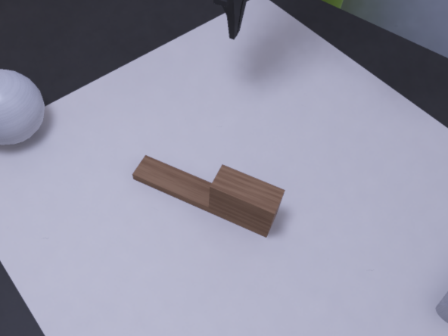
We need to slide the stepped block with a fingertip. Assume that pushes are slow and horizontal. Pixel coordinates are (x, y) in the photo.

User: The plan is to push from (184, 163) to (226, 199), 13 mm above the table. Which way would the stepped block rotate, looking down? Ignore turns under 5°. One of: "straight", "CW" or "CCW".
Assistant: straight
